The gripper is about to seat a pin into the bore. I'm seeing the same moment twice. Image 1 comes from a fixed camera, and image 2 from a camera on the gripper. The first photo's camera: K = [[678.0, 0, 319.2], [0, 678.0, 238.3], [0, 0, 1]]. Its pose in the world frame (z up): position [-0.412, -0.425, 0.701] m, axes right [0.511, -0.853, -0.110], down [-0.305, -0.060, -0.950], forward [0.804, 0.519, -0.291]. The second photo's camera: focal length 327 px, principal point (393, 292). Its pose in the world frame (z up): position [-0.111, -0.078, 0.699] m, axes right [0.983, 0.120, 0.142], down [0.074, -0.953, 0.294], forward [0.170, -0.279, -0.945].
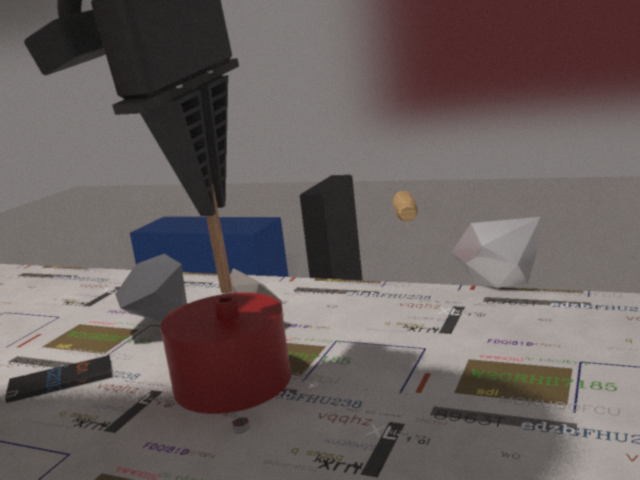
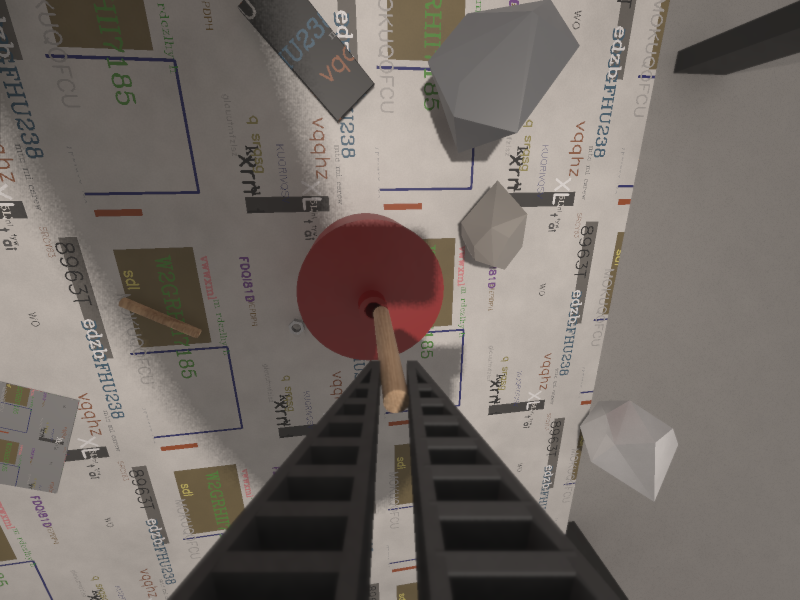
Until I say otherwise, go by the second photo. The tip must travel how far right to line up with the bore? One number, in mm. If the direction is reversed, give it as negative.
-3
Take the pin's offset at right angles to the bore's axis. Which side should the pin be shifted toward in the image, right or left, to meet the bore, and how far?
Left, 3 mm
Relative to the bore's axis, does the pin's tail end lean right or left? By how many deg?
2 degrees left
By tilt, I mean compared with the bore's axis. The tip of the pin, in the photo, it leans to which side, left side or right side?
right
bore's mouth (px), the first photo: (225, 299)
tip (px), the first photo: (226, 290)
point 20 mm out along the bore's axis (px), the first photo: (220, 271)
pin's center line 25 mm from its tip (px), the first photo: (220, 256)
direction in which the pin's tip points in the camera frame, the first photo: [0.13, 0.94, 0.33]
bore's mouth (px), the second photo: (373, 310)
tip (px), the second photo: (381, 313)
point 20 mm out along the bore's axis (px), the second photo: (377, 325)
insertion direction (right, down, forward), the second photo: [-0.14, -0.29, 0.95]
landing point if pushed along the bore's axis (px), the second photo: (380, 310)
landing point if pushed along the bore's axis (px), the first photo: (227, 297)
